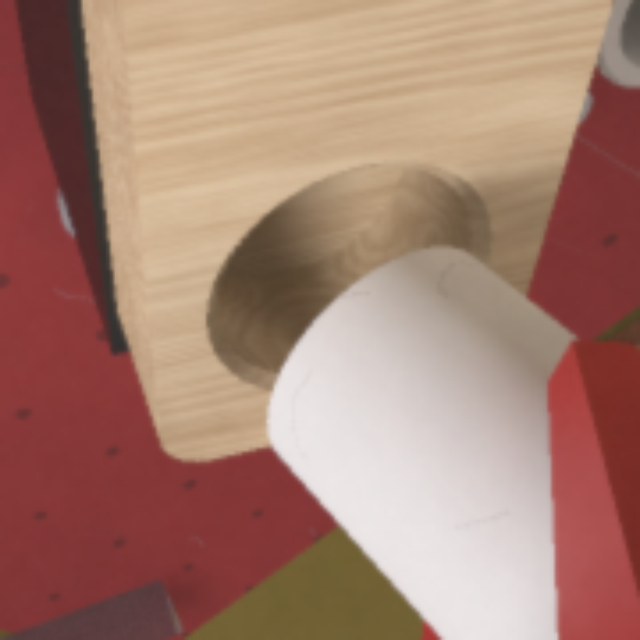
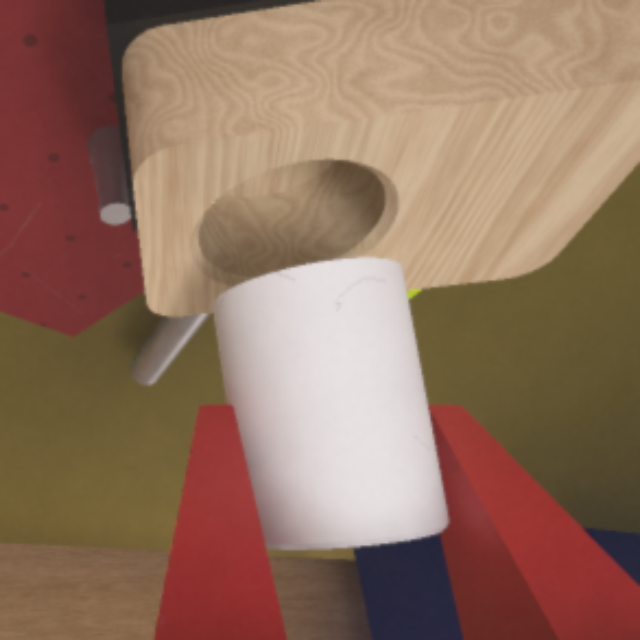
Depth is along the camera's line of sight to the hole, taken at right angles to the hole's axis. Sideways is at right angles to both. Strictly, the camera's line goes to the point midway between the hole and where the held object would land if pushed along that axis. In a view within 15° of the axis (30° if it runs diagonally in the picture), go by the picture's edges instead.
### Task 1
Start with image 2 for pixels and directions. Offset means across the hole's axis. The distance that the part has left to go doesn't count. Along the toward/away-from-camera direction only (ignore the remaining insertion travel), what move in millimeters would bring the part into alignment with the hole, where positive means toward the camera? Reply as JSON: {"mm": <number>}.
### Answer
{"mm": -1.2}

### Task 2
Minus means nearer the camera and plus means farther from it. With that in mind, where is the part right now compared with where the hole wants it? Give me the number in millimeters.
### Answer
-1.2 mm

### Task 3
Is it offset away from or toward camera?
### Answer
Toward

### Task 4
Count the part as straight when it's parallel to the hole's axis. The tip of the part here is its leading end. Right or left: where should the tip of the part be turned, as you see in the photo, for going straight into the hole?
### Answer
left

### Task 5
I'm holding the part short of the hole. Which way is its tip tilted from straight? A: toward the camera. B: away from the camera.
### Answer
A

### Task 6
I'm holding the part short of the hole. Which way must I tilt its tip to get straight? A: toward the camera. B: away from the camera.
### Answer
B

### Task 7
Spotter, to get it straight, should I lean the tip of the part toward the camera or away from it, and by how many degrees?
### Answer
Away from the camera, 16°
